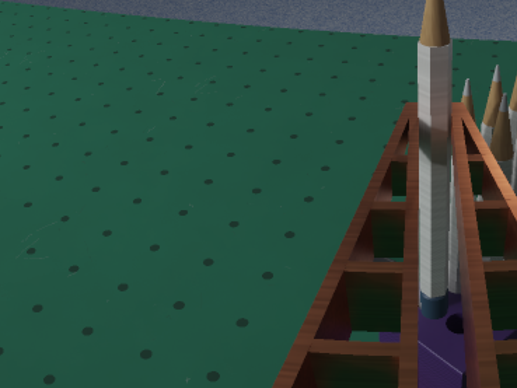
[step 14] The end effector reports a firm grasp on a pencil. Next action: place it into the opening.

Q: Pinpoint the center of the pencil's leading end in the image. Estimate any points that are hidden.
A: (434, 311)

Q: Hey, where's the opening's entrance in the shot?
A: (460, 323)

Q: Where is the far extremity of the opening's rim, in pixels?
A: (460, 313)

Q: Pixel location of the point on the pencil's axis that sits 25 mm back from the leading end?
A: (434, 258)

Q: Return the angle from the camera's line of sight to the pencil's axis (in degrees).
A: 41

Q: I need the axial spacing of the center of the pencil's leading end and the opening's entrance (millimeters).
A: 10

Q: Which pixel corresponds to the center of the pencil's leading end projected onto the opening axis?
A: (461, 304)

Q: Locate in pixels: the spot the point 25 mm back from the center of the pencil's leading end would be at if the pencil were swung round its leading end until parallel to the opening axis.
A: (435, 258)

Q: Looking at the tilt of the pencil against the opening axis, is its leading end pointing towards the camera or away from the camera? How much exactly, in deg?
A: 0°

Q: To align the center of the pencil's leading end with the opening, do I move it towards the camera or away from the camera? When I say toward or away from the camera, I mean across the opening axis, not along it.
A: away

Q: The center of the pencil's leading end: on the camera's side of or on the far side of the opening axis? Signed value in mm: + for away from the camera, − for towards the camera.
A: -4

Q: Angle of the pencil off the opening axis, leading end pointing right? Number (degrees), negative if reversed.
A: 1

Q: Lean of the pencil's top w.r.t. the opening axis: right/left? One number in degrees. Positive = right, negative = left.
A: -1
